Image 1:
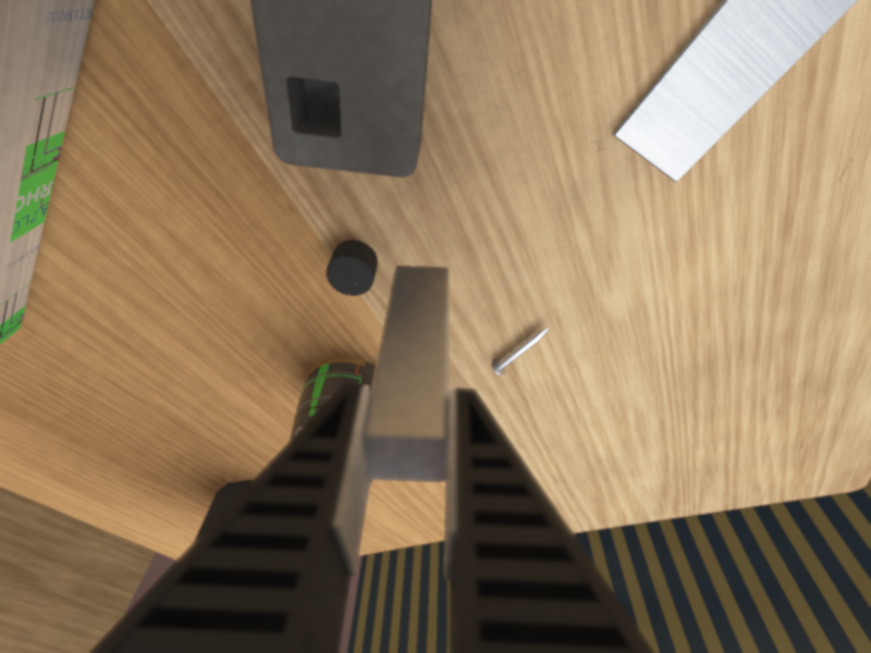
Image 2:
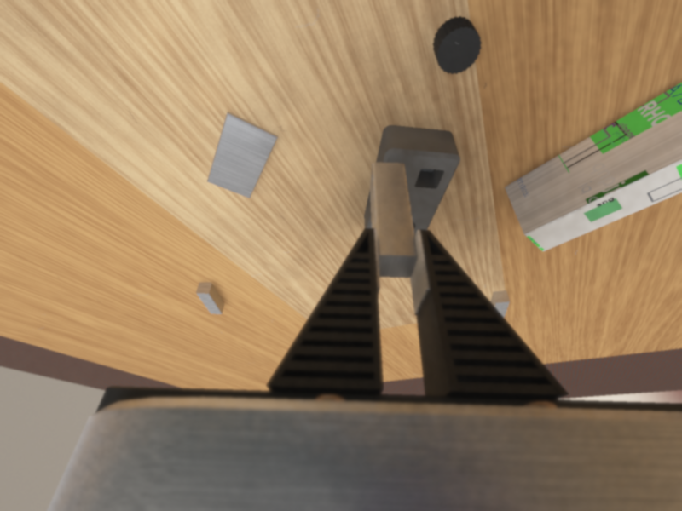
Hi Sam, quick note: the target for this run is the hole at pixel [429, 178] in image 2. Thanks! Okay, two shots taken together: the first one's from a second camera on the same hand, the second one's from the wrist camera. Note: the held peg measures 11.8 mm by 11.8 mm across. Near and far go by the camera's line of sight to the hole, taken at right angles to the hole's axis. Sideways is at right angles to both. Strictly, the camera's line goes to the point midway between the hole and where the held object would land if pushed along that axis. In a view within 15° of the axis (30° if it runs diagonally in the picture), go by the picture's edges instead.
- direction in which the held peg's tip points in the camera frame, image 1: [0.03, -0.65, 0.76]
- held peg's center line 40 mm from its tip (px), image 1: x=407, y=449
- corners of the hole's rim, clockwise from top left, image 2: x=421, y=168, x=445, y=170, x=436, y=189, x=414, y=186
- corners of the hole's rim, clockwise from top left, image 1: x=285, y=75, x=339, y=82, x=341, y=138, x=292, y=132
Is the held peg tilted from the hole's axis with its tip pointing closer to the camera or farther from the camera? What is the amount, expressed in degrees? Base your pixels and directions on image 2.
0°
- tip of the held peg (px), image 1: x=422, y=288
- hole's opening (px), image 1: x=314, y=108
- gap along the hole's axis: 32.3 mm
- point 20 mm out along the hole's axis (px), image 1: x=289, y=133
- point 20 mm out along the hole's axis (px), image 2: x=435, y=207
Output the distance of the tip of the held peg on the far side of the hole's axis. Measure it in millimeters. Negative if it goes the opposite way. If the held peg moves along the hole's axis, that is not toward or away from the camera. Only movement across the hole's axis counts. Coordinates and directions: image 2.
-34.8
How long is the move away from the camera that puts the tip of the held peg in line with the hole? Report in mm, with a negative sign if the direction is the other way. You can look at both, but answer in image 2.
34.8
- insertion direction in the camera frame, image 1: [0.03, -0.66, 0.75]
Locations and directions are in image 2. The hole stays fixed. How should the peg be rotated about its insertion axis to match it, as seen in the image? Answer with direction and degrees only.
clockwise 5 degrees
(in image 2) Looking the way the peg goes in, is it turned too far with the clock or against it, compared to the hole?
Against it
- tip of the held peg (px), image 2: x=386, y=175
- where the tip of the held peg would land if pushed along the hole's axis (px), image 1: x=428, y=221
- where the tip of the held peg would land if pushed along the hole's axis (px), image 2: x=382, y=127
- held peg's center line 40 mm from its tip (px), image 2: x=394, y=262
